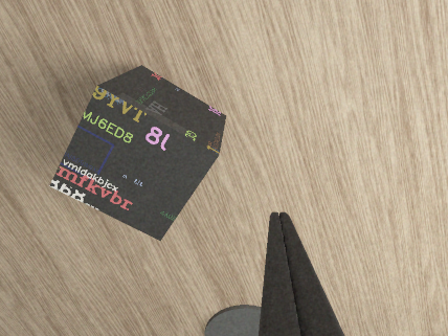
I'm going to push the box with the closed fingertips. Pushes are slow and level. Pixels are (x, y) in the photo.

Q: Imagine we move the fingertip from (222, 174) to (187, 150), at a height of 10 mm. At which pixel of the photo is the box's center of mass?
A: (150, 145)

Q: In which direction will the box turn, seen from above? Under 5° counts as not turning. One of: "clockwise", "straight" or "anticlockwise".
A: straight
